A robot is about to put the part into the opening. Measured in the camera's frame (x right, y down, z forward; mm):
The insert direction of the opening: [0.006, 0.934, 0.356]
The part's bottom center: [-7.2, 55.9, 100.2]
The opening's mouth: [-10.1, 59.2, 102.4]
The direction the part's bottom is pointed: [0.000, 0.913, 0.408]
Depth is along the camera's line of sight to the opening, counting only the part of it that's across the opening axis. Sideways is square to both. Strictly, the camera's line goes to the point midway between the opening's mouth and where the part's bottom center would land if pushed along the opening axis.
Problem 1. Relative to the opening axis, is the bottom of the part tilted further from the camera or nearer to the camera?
Further

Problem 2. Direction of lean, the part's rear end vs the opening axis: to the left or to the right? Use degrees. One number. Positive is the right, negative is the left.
0

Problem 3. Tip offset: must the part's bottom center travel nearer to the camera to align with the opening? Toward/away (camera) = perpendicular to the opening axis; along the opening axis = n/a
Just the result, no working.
No

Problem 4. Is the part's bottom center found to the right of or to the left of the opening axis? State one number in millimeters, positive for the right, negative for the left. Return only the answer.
2.8
